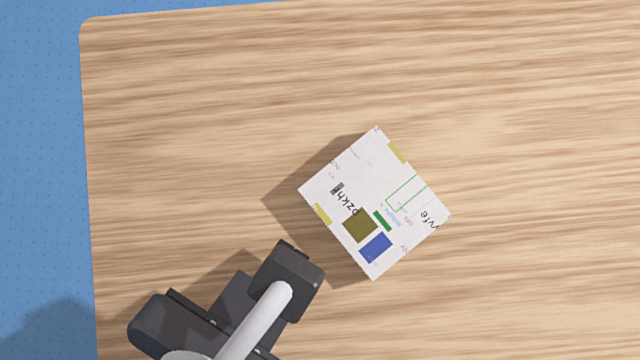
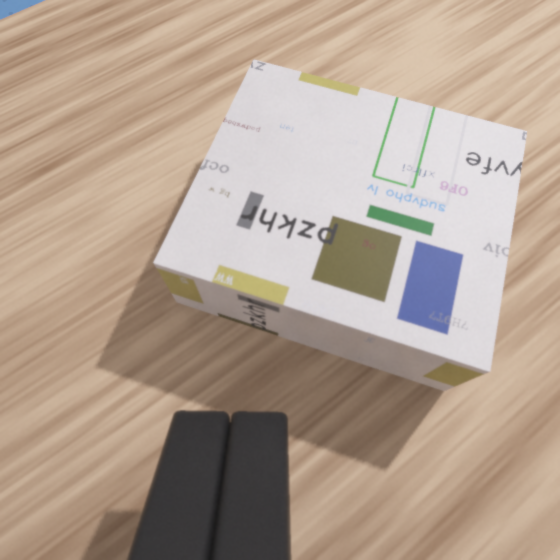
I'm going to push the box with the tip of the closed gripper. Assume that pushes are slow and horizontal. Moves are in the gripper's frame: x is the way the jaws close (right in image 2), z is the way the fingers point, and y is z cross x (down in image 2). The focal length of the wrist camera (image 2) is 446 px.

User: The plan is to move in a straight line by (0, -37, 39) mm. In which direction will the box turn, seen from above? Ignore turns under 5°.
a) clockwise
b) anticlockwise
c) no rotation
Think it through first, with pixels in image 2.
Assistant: The push goes from (231, 438) to (240, 240).
In image 2, it goes mostly up.
The center of mass is at (345, 219). Projected to the push's height, it's at (351, 202).
The push's line passes left of the center of mass.
Pushing up, left of the center of mass, turns it clockwise.
Answer: a
